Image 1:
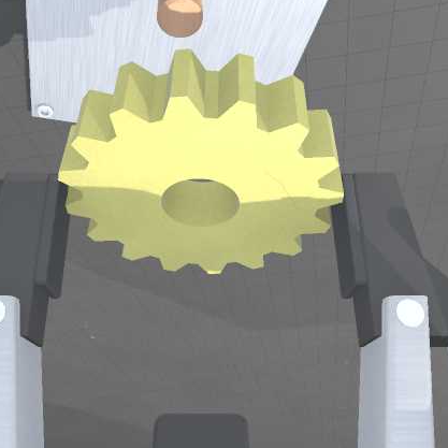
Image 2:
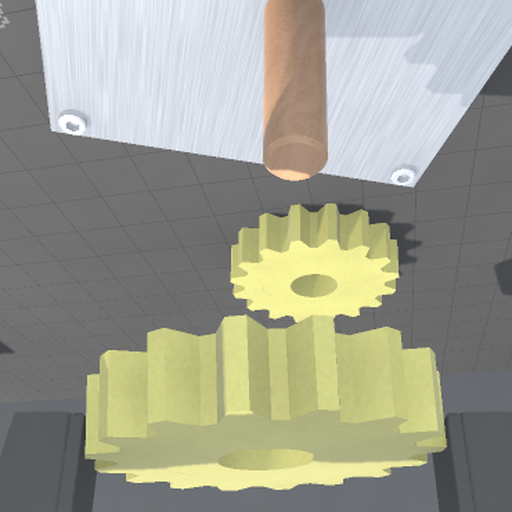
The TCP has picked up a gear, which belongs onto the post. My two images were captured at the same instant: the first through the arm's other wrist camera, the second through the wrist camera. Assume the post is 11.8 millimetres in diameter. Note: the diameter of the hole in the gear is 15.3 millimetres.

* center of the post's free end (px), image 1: (179, 20)
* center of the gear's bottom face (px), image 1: (202, 158)
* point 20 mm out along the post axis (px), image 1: (178, 72)
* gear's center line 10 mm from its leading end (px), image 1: (200, 196)
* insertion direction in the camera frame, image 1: [-0.01, -0.81, 0.59]
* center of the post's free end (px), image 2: (295, 162)
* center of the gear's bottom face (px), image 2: (263, 387)
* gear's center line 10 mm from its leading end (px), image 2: (266, 448)
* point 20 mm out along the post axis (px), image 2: (296, 261)
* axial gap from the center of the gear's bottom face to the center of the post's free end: 44.1 mm
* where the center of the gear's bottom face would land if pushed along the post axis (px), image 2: (265, 151)
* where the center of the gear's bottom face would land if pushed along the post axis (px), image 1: (201, 29)
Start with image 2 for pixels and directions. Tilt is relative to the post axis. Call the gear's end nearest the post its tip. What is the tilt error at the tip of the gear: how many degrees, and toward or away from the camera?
2° toward the camera
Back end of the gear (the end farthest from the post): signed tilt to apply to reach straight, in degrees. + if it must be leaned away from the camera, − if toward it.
-2°
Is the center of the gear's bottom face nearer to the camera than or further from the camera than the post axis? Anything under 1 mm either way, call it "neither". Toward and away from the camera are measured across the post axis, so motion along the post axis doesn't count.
nearer
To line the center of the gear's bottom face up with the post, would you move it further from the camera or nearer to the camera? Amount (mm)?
further, 2.9 mm
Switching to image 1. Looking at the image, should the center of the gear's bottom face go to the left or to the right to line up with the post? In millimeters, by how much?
left, 5.5 mm
